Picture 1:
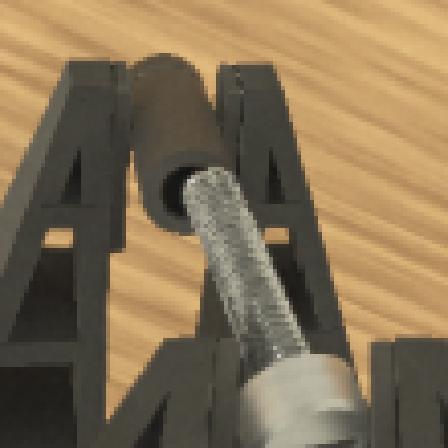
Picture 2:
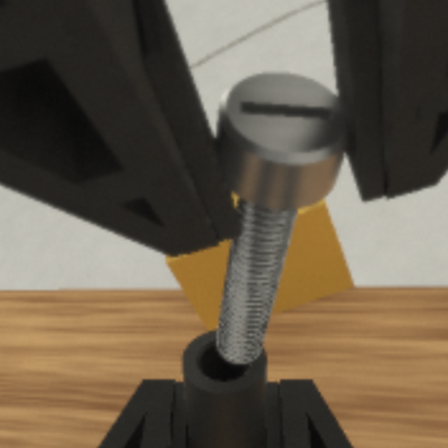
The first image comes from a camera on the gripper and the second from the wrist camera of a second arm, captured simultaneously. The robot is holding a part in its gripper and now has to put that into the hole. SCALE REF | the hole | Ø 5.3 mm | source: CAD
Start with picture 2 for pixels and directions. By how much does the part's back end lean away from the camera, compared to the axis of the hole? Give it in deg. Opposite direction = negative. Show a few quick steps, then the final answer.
Tip at [238, 344]
30 mm back along its center line: [285, 115]
If it were straight, that would be at [234, 71]
The difference has a component of 36.2 px toward the camera
At about 6.8 px/mm, that's 36.2 / 6.8 = 5.3 mm
Its back end leans asin(5.3 / 30) = 10° that way, so its tip points away from the camera
Final answer: -10
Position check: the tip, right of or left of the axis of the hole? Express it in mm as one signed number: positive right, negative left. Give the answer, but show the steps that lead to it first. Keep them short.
Tip at [238, 344], hole at [224, 359]
Gap along the axis ≈ 1.2 mm
Pushed straight in, it lands at [238, 352]
Its miss has a component of 14.8 px right
Scale that way ≈ 9.57 px/mm
Offset = 14.8 / 9.57 = 1.5 mm
Final answer: +1.5
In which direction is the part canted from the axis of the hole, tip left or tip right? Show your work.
Tip at [238, 344]
30 mm back along its center line: [285, 115]
If it were straight, that would be at [234, 71]
The difference has a component of 47.7 px right
At about 13.85 px/mm, that's 47.7 / 13.85 = 3.4 mm
Its back end leans asin(3.4 / 30) = 7° that way, so its tip points left
Final answer: left
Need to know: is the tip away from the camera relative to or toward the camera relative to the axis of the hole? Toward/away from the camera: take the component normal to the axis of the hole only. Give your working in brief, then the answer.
Picture 2: tip at [238, 344], hole at [224, 359]
Picture 1: tip at [209, 188], hole at [190, 193]
Let g be the gap along the axis, d the offset away from picture 2's camera, and s the offset to the right in picture 2
s ≈ 1.5 mm
In picture 2 it looks 1.5 mm out along the axis: 0.66 g + 0.75 d - 0.01 s = 1.5
In picture 1 it looks 0.1 mm out along the axis: 0.49 g - 0.84 d + 0.22 s = 0.1
Solving: g = 1.2 mm, d = 1.0 mm
Final answer: away
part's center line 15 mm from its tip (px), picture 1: [255, 302]
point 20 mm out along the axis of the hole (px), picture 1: [224, 317]
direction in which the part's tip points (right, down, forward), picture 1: [-0.34, -0.62, 0.70]
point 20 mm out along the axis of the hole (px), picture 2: [218, 202]
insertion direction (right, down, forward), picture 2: [0.00, 0.71, 0.71]
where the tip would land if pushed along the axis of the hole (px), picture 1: [207, 182]
